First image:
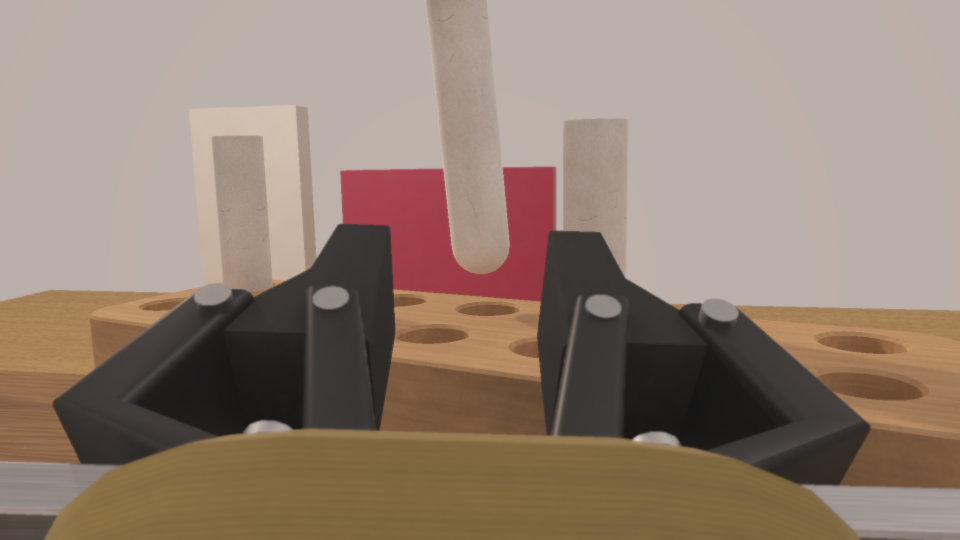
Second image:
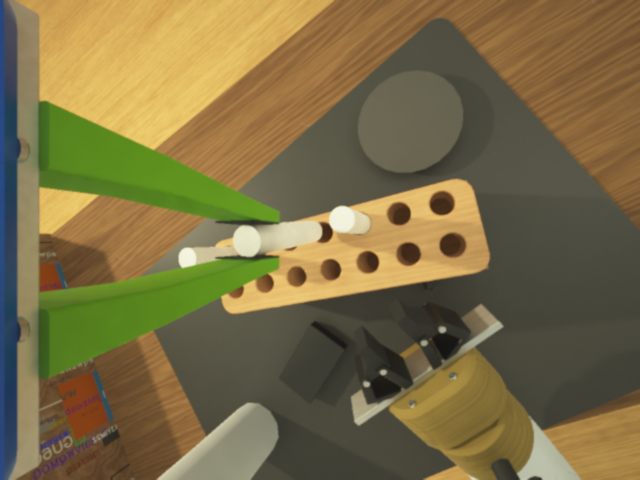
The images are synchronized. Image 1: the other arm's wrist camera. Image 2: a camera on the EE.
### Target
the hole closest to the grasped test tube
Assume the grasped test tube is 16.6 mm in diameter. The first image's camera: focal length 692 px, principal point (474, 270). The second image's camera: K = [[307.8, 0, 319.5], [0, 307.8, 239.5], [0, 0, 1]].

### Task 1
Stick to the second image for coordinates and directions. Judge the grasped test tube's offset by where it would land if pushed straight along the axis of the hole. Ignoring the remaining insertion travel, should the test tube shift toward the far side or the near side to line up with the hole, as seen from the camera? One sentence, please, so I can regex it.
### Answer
It should shift toward the near side.
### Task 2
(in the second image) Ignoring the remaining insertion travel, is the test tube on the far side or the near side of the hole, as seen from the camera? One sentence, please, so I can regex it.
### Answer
It is on the far side.
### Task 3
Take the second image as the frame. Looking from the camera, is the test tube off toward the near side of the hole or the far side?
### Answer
Far side
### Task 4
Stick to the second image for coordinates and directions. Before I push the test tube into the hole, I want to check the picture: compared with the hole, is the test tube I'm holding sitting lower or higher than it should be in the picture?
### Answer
higher
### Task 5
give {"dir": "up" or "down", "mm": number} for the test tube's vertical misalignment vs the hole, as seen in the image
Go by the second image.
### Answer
{"dir": "up", "mm": 0.8}
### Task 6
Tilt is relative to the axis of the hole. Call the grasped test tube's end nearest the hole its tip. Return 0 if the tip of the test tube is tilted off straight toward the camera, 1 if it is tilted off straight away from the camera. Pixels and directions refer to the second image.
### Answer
0
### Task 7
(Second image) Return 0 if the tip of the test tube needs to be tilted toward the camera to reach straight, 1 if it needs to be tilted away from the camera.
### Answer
1
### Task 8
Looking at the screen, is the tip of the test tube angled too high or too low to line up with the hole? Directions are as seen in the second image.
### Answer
Too high
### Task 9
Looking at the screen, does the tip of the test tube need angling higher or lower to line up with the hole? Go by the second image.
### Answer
Lower
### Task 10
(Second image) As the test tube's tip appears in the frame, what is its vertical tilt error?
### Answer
Tip tilted up
